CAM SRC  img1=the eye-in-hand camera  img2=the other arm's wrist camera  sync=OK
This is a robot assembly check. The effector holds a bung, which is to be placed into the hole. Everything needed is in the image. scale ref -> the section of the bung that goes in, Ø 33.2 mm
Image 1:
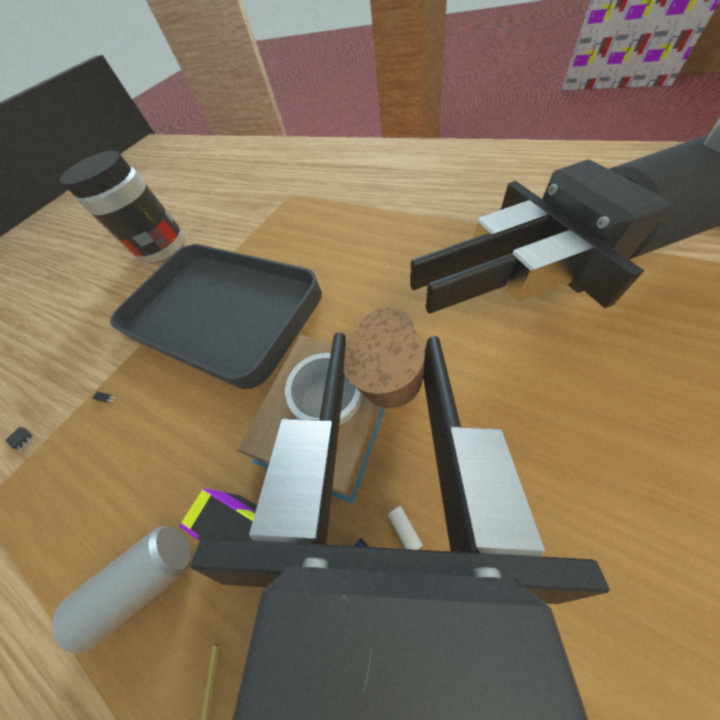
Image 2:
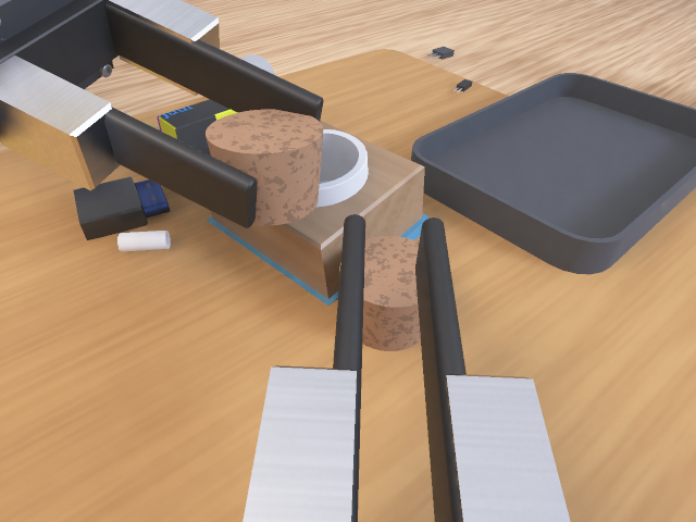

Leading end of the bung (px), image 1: (390, 378)
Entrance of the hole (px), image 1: (323, 386)
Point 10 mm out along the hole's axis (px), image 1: (319, 378)
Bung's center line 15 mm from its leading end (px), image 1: (385, 364)
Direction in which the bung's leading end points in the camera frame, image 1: [0.25, 0.47, 0.85]
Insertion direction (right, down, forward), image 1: [0.06, 0.47, 0.88]
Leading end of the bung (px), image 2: (271, 200)
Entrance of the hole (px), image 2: (315, 157)
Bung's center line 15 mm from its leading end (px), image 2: (267, 159)
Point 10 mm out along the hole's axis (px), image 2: (312, 134)
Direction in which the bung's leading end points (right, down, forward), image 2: [-0.01, 0.80, 0.60]
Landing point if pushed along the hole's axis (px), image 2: (274, 214)
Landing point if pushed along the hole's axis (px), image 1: (390, 383)

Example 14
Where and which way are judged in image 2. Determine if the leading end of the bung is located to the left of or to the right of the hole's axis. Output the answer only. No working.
Left

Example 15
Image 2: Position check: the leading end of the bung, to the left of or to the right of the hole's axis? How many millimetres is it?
18.1 mm left

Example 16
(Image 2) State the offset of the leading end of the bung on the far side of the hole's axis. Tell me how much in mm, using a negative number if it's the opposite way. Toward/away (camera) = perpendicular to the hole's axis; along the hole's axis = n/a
-29.7

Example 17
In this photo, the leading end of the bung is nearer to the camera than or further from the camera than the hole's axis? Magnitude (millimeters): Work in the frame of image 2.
29.7 mm nearer

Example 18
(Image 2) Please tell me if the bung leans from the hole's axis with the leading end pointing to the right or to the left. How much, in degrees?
6 degrees left

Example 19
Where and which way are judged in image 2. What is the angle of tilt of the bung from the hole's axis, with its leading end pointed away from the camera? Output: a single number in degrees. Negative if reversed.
-9

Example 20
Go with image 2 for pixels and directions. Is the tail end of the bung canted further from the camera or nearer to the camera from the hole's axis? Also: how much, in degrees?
9 degrees further
